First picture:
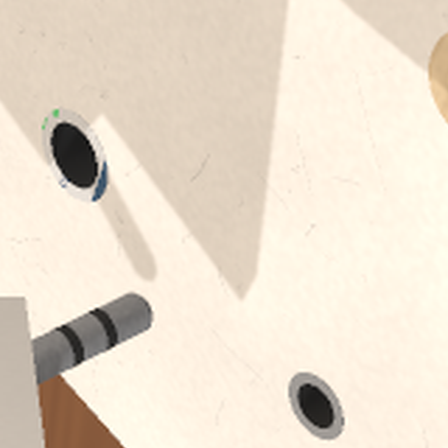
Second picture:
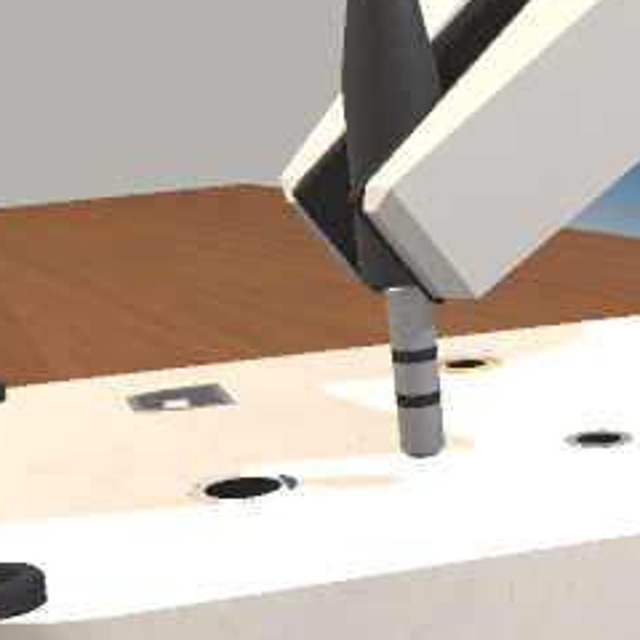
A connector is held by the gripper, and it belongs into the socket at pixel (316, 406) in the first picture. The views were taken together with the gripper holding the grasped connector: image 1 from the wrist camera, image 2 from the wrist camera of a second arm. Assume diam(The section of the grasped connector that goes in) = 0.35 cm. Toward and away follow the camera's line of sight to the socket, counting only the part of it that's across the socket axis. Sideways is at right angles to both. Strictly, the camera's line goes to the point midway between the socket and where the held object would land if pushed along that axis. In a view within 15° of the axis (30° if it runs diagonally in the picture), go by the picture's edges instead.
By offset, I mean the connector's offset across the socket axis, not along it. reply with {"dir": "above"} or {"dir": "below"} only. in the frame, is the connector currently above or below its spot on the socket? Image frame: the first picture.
{"dir": "above"}

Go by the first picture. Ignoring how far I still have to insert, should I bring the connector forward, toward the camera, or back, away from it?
I should bring it forward.

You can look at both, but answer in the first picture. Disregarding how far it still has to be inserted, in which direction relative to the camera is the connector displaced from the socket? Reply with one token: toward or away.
away

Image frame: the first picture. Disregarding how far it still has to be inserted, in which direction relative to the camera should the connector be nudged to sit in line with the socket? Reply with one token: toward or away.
toward
